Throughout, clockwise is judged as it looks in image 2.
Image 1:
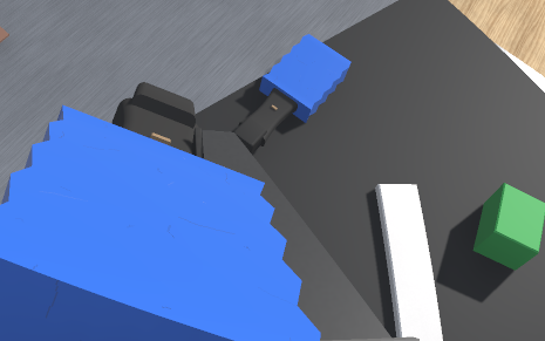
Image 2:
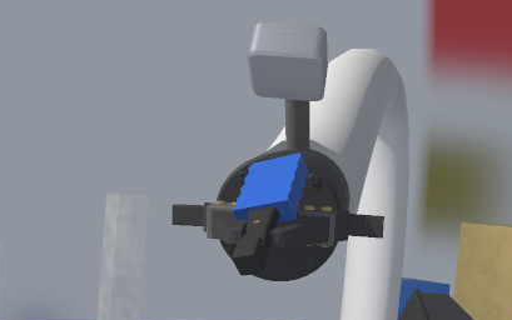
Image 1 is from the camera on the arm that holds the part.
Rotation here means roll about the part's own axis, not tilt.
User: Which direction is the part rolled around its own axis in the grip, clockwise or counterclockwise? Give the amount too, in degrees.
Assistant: Counterclockwise, 19°
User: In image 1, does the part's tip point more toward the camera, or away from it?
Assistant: Away
